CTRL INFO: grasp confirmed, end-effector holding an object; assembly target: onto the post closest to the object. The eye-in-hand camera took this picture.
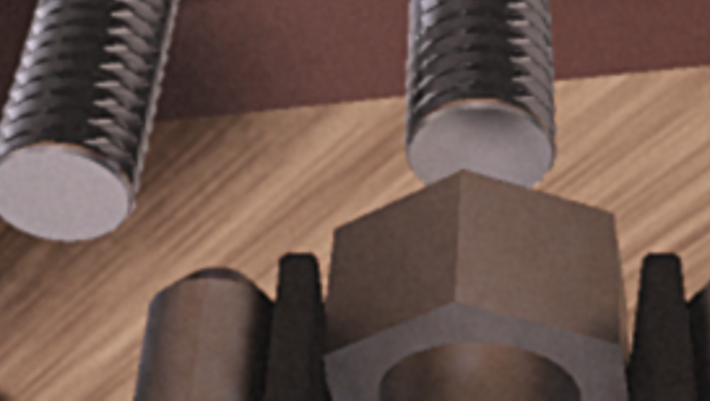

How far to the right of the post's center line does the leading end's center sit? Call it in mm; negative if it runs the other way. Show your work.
Leading end at (483, 263), post at (480, 156)
Gap along the axis ≈ 7.1 mm
Pushed straight on, it lands at (483, 143)
Its miss has a component of 2.9 px right
Scale that way ≈ 19.77 px/mm
Offset = 2.9 / 19.77 = 0.1 mm
Answer: 0.1
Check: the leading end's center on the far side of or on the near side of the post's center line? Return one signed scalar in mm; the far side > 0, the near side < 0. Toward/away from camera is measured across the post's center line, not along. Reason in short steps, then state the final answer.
Leading end at (483, 263), post at (480, 156)
Gap along the axis ≈ 7.1 mm
Pushed straight on, it lands at (483, 143)
Its miss has a component of 12.2 px to the near side
Scale that way ≈ 13.02 px/mm
Offset = 12.2 / 13.02 = 0.9 mm
Answer: -0.9
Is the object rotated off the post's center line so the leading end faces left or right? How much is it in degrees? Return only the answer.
2° right
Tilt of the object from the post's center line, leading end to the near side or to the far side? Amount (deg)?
2° to the near side
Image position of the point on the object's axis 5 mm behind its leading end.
(480, 361)
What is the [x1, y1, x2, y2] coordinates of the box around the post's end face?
[405, 105, 555, 204]
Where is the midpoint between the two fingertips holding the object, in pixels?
(480, 356)
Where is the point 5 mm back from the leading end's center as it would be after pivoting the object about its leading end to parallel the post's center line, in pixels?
(484, 359)
